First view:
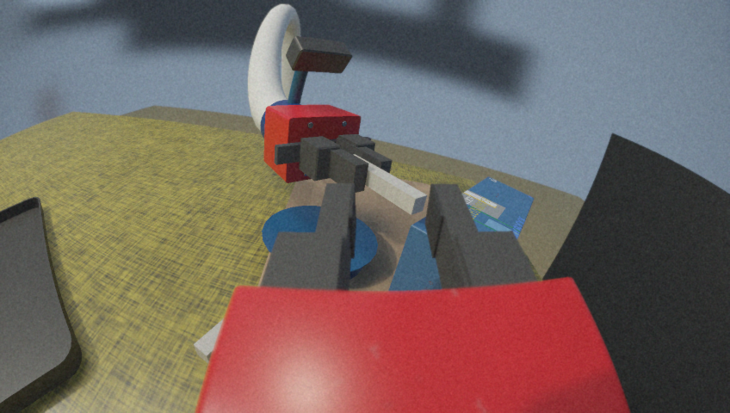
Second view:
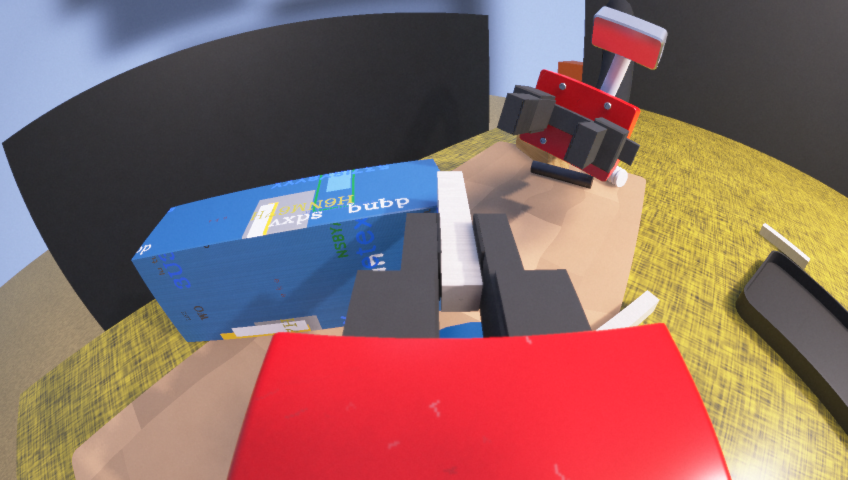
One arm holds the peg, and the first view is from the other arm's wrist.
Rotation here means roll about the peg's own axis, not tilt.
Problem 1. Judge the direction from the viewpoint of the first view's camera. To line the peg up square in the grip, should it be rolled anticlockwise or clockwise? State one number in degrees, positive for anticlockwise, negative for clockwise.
0

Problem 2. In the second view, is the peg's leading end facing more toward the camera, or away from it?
Away
